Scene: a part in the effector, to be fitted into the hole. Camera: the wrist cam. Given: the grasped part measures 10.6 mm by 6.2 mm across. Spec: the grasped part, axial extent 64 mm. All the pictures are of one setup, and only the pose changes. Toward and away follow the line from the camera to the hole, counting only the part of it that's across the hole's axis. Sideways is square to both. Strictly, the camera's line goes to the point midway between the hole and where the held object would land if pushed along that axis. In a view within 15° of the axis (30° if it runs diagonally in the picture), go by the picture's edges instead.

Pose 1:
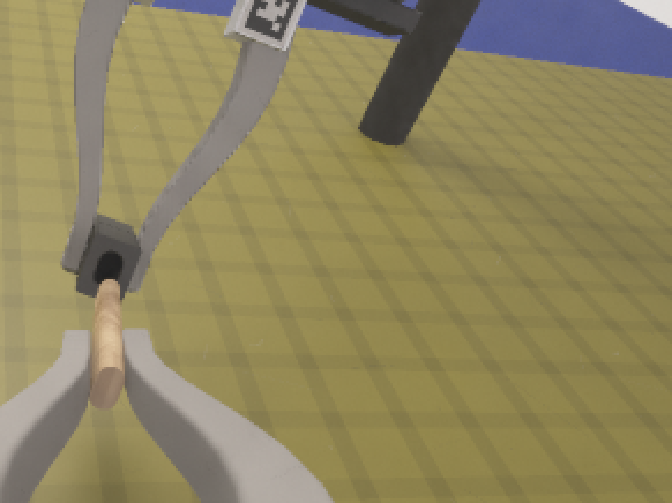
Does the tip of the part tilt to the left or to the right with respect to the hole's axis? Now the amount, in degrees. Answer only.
1.3 degrees right
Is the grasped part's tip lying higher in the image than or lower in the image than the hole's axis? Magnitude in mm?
5.2 mm lower
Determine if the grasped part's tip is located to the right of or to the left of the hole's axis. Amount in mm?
0.6 mm left
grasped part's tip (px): (107,295)
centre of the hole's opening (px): (108,270)
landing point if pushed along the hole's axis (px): (106,286)

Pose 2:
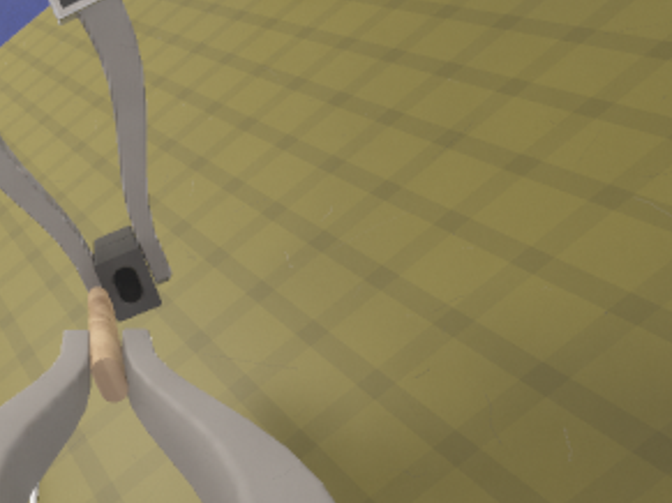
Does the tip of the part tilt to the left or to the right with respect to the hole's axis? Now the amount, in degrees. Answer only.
1.1 degrees left
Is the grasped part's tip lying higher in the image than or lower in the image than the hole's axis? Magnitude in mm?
3.6 mm lower
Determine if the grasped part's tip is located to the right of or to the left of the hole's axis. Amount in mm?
8.9 mm left
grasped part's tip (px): (100,303)
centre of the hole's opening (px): (128,285)
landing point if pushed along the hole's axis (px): (100,296)

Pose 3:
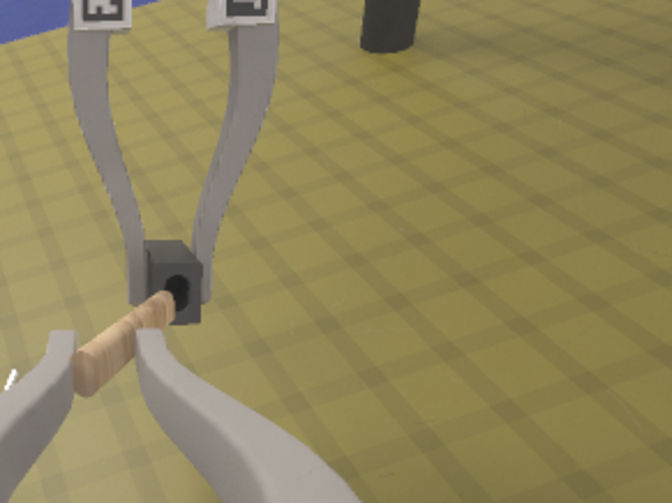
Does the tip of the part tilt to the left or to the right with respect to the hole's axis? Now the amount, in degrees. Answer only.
19.1 degrees right
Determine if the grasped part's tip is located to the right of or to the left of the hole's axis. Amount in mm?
5.4 mm left
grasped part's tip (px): (164,307)
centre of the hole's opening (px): (177,294)
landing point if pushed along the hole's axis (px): (160,299)

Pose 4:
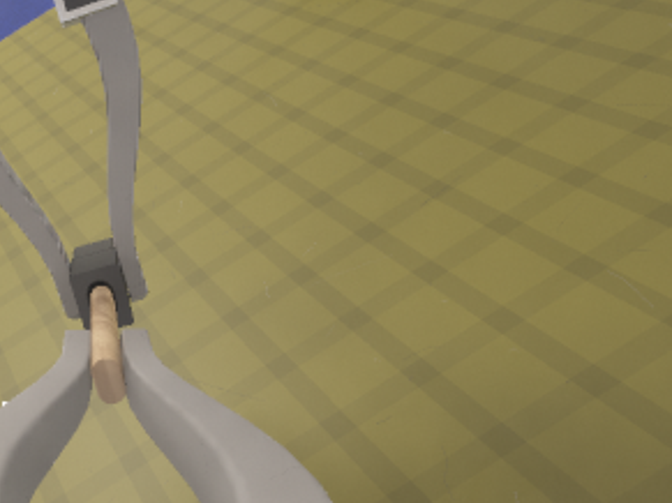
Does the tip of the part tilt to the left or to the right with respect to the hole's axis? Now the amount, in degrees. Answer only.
0.0 degrees
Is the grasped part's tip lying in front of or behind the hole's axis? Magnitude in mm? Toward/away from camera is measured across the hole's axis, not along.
0.1 mm in front
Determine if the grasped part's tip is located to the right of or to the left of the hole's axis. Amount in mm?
0.4 mm right
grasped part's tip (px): (103,302)
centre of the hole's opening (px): (102,300)
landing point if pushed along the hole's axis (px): (103,300)

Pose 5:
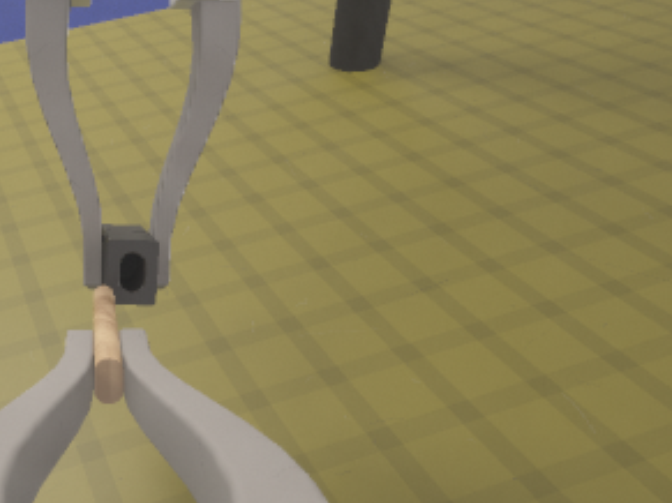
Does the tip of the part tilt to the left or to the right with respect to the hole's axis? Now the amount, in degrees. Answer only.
1.9 degrees right
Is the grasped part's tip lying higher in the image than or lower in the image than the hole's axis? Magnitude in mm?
8.4 mm lower
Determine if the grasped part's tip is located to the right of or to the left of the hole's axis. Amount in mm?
9.0 mm left
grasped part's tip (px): (103,302)
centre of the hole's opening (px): (132,273)
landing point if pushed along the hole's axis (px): (103,299)

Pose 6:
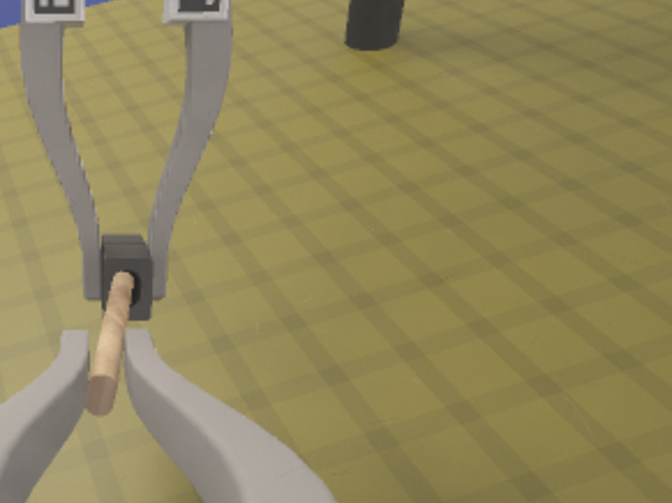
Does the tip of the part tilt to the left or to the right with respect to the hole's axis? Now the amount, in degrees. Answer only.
6.4 degrees right
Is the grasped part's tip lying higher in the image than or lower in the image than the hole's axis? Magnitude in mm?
3.1 mm higher
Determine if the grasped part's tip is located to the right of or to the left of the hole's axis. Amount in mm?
2.5 mm left
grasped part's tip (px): (121,287)
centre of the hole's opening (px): (127,290)
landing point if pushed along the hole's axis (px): (120,280)

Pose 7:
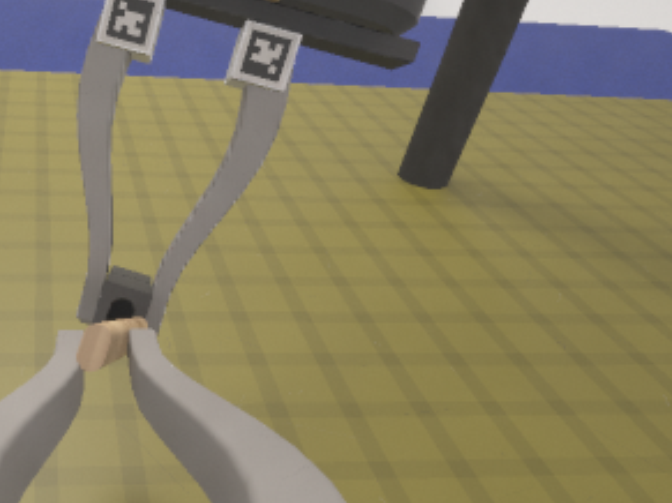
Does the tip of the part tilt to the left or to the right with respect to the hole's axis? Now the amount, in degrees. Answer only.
7.3 degrees right
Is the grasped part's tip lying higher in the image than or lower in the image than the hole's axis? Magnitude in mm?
3.8 mm lower
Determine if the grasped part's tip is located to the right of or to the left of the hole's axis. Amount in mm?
5.2 mm right
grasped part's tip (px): (135,333)
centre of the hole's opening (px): (119,317)
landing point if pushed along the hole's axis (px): (135,329)

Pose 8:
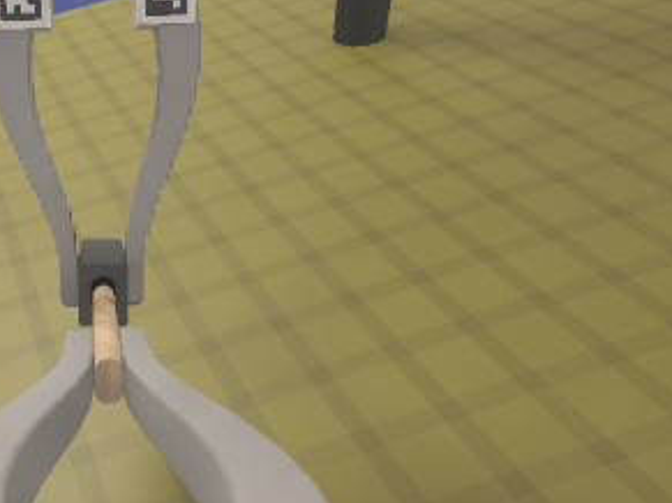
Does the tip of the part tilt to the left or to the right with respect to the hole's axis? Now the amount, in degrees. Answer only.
0.0 degrees
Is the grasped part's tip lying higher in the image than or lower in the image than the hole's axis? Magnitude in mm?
0.0 mm
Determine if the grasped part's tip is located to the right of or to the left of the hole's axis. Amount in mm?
0.0 mm
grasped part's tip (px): (103,302)
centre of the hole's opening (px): (103,295)
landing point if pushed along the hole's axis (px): (103,295)
